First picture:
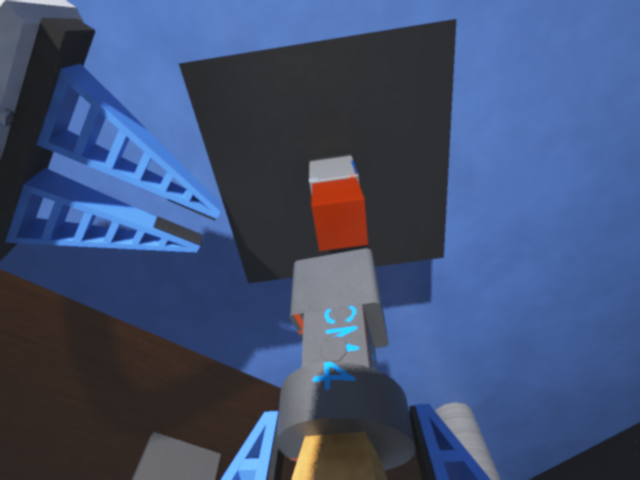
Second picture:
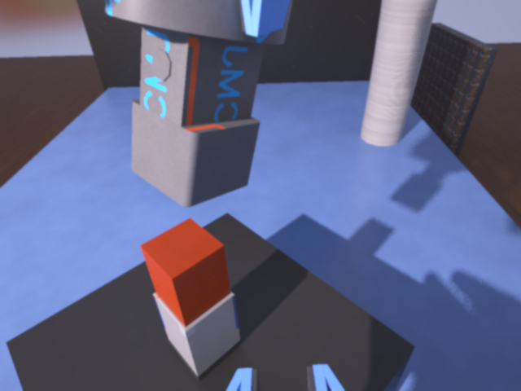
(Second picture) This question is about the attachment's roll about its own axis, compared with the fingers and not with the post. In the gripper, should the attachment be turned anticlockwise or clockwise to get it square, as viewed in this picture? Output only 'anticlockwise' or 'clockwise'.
clockwise
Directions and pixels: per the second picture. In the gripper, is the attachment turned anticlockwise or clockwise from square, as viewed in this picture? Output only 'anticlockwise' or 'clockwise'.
anticlockwise
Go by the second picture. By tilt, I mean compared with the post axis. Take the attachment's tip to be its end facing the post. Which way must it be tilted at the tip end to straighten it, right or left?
right
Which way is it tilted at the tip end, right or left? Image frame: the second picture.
left
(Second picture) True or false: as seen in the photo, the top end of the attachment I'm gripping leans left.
False
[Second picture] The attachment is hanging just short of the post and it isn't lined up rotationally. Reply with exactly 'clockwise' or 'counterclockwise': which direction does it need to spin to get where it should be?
clockwise
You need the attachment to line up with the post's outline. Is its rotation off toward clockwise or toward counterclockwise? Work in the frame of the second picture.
It's off toward counterclockwise.
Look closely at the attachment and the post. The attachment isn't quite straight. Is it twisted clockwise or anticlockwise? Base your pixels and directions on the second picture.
anticlockwise
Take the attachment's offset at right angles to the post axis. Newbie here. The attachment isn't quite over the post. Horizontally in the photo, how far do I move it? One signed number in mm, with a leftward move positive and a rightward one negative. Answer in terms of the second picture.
+7.9 mm
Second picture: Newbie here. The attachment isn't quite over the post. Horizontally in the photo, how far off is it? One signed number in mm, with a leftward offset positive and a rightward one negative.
-7.9 mm
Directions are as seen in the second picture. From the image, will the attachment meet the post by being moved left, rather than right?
Yes
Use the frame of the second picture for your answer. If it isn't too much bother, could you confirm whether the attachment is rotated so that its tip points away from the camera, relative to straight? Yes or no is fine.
No
